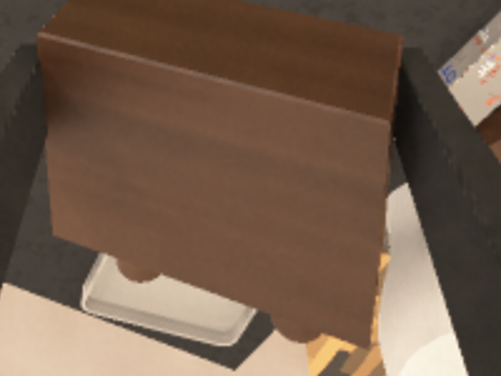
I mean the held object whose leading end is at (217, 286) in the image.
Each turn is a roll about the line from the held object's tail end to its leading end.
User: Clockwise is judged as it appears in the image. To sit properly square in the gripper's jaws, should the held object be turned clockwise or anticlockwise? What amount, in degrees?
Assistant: Anticlockwise, 19 degrees

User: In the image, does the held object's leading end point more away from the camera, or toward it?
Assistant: Away

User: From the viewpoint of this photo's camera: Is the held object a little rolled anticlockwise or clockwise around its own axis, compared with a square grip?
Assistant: Clockwise

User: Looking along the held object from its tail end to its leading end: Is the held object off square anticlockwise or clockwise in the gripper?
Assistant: Clockwise

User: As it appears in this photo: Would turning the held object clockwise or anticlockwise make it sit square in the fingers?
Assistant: Anticlockwise
